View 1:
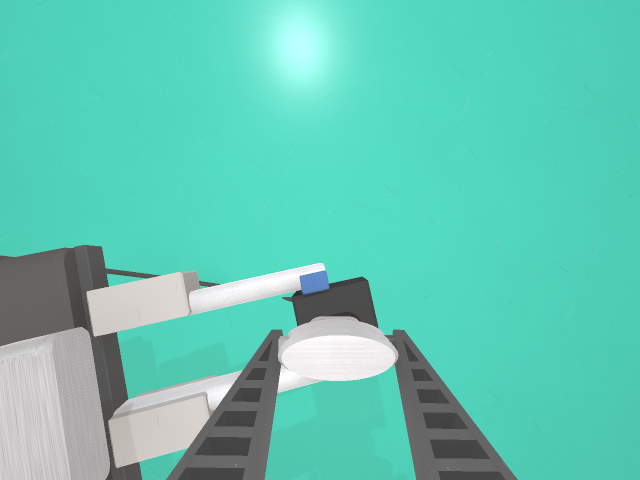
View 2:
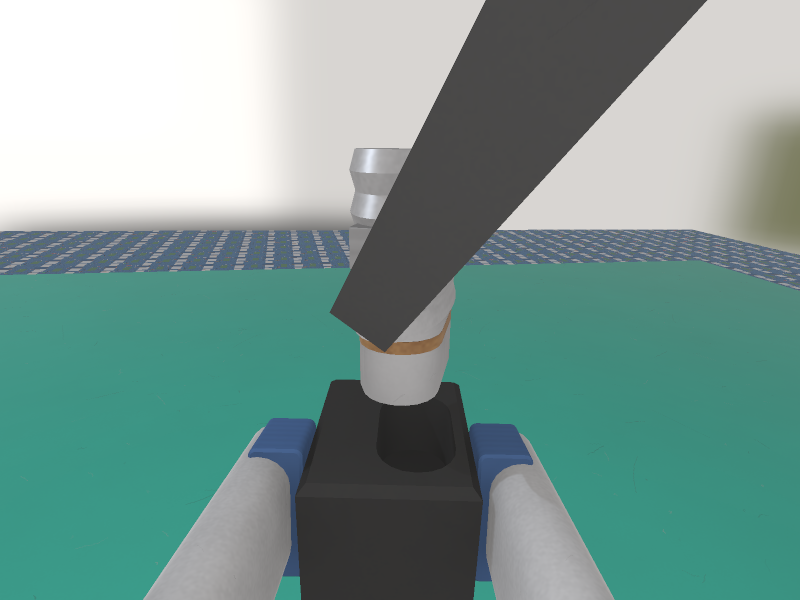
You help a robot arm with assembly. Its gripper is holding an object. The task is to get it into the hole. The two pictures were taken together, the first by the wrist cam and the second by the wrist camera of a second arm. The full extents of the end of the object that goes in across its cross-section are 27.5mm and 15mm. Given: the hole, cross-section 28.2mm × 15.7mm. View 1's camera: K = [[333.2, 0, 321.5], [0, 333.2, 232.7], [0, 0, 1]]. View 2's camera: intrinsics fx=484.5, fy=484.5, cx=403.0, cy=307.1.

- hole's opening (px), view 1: (335, 329)
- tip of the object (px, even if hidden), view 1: (334, 331)
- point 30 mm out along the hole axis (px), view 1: (336, 345)
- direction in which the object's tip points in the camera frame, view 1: [0.01, 0.07, 1.00]
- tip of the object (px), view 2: (407, 373)
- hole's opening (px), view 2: (415, 428)
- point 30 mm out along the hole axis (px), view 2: (420, 292)
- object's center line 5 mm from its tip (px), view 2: (407, 350)
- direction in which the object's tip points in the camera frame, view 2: [-0.01, 0.95, 0.32]
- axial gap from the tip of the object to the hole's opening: 13 mm
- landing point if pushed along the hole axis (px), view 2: (405, 428)
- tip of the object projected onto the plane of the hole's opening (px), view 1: (334, 325)
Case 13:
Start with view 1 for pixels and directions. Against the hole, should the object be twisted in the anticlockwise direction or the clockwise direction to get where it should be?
anticlockwise
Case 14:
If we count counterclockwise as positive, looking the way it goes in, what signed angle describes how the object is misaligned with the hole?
-11.8°
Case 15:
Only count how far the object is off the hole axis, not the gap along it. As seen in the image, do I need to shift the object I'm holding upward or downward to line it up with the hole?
downward
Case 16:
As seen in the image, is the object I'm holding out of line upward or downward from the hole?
upward
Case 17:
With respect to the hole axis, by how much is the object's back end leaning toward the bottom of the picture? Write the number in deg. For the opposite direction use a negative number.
-0.8
